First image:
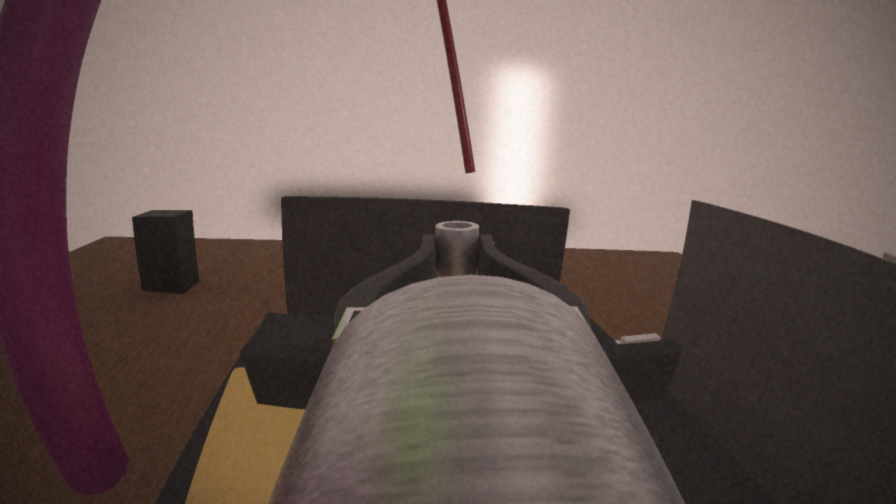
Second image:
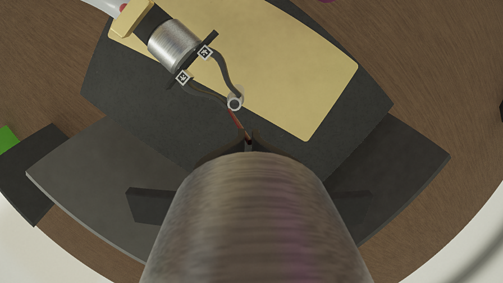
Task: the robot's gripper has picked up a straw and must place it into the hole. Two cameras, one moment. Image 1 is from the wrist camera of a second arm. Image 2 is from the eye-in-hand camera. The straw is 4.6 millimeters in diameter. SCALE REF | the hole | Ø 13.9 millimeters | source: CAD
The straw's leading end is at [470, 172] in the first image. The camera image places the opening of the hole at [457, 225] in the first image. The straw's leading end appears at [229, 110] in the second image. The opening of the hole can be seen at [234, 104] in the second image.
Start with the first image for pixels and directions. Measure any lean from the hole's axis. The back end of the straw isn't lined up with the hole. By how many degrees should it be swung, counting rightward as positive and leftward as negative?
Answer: +9.0°
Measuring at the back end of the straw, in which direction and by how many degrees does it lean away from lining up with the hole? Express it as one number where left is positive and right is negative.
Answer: +9.0°
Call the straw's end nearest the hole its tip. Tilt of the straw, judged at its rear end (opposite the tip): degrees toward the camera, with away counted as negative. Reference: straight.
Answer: -7.6°
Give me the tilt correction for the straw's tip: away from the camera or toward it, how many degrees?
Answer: Away from the camera, 7.6°
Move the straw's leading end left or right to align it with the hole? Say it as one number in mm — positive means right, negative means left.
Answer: -6
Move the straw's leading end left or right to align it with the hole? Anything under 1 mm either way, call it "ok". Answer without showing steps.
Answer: left
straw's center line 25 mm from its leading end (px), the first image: [461, 117]
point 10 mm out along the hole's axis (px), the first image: [457, 203]
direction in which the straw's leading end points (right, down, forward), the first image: [0.15, 0.98, 0.13]
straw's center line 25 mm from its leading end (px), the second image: [232, 114]
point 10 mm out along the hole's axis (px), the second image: [234, 105]
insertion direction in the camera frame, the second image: [-0.03, -0.37, 0.93]
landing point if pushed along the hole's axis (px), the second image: [230, 106]
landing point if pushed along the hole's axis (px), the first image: [469, 226]
